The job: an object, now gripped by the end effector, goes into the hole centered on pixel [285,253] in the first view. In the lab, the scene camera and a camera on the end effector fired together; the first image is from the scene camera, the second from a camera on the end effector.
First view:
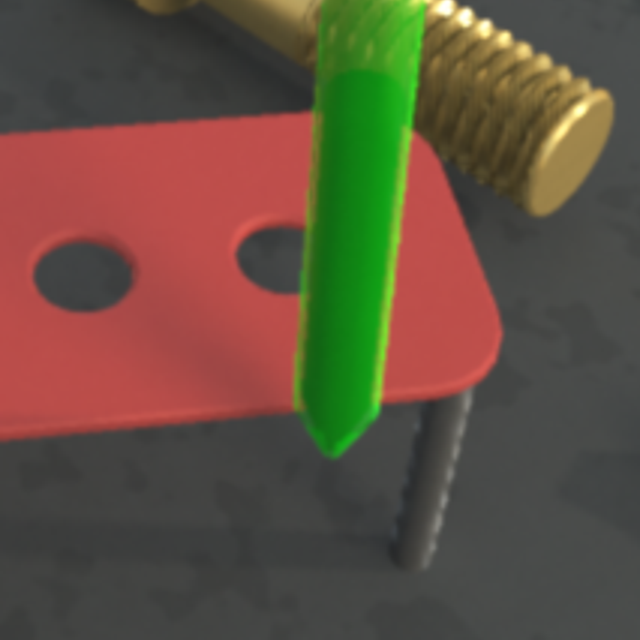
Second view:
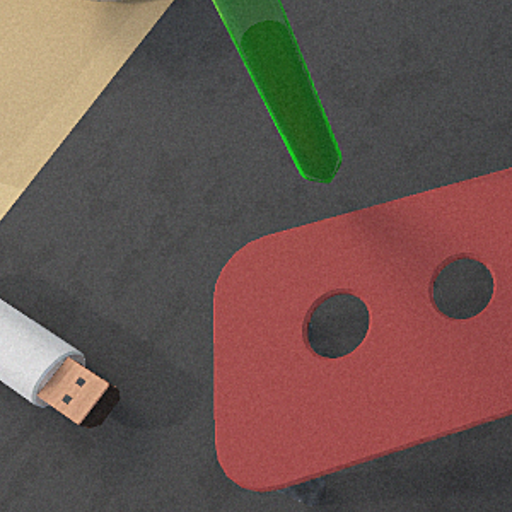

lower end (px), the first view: (331, 449)
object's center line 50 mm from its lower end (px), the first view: (367, 67)
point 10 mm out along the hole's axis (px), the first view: (294, 189)
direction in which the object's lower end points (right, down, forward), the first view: [0.00, 0.79, 0.61]
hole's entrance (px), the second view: (337, 323)
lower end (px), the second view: (327, 178)
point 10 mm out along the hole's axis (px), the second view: (322, 305)
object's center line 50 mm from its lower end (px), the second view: (259, 26)
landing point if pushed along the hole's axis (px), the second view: (329, 182)
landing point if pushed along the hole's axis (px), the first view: (329, 459)
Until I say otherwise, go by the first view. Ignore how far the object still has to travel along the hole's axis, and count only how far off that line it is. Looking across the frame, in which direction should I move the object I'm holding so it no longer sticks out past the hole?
To the left.
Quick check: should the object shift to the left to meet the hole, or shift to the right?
It should shift to the left.
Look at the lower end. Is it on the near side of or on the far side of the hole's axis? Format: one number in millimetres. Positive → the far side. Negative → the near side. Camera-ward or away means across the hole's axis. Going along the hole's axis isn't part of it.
-26.0
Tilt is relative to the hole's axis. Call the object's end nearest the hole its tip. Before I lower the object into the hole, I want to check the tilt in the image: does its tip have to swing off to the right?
No
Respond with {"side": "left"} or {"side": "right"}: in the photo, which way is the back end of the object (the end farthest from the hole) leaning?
{"side": "left"}
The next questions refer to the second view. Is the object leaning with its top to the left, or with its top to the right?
Top to the right
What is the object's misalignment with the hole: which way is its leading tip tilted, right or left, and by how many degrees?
Left, 3 degrees
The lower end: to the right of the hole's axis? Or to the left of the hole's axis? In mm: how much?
left, 6.1 mm
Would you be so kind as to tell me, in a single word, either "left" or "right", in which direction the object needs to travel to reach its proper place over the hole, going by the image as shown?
right
